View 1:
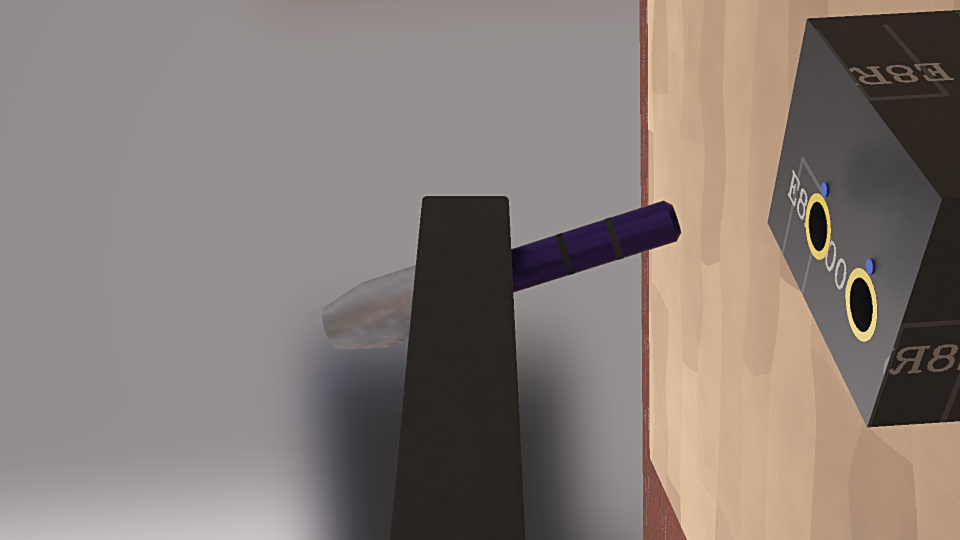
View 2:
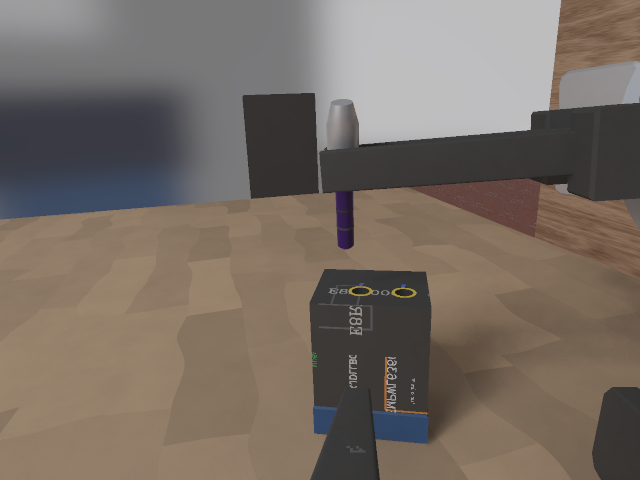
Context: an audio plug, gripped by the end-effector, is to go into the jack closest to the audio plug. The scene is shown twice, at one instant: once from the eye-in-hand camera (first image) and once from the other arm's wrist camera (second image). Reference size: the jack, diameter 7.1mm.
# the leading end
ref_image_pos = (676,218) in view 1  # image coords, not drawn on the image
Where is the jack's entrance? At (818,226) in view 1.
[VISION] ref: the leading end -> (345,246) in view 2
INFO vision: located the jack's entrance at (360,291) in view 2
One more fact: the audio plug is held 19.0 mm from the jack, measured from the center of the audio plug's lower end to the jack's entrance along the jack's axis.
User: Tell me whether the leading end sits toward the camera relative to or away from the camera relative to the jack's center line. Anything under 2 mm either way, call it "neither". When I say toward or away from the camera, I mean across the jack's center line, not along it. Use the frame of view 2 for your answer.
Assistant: neither
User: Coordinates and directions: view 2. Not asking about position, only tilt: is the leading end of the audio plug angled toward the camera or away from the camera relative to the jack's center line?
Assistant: Away
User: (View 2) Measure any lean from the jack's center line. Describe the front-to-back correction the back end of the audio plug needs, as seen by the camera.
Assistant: Leaning away from the camera
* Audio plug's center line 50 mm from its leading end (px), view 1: (360,318)
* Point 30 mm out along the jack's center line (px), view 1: (607,239)
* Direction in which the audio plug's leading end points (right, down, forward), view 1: [0.94, -0.30, -0.14]
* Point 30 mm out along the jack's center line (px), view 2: (359,217)
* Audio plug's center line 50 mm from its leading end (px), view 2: (342,117)
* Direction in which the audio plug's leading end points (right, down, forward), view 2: [0.06, 0.83, 0.56]
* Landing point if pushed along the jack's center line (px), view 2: (346,291)
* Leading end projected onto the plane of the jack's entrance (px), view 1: (804,211)
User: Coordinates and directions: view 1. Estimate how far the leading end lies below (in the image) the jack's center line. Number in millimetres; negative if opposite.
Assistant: -2.3
